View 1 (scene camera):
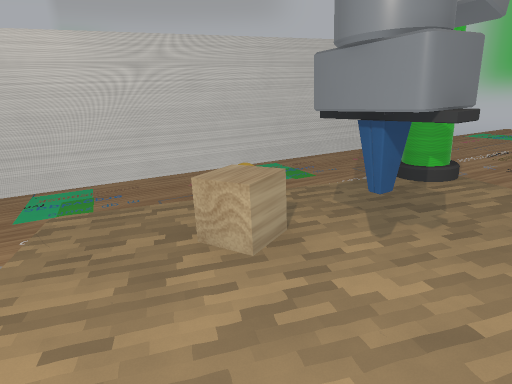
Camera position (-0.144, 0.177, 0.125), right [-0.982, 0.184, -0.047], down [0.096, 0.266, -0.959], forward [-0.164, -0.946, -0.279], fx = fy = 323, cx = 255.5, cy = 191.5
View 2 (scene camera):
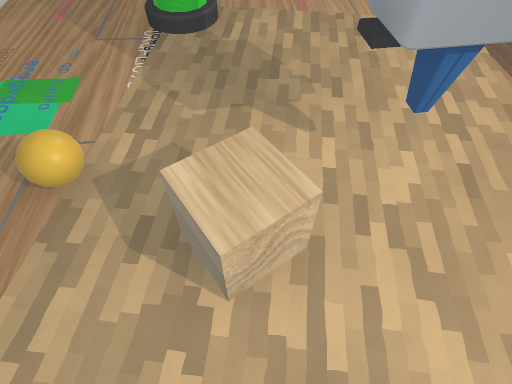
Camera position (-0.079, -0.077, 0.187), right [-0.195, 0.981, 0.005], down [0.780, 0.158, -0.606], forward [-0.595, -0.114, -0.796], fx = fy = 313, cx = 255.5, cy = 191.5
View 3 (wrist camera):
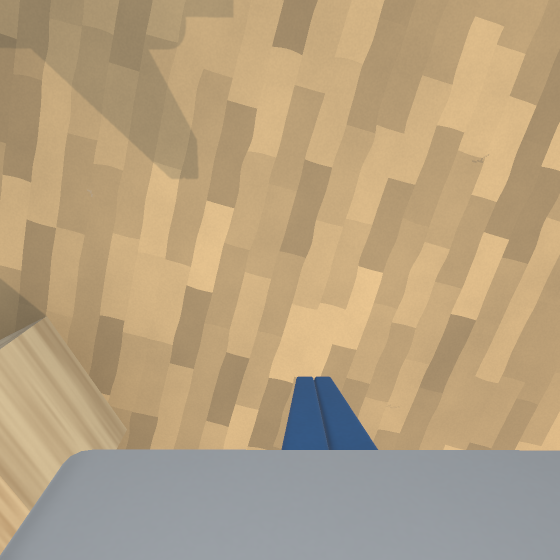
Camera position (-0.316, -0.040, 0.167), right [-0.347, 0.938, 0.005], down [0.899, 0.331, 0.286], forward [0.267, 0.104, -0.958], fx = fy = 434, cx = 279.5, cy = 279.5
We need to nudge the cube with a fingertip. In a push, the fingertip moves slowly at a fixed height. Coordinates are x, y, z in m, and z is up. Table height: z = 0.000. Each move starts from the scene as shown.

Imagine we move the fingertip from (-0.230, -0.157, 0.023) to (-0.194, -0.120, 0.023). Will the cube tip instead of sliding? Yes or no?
No

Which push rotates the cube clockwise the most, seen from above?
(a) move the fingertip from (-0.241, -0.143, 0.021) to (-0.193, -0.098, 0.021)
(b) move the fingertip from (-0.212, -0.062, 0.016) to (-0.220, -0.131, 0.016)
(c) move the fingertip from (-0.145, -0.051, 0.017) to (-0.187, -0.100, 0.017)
(a)
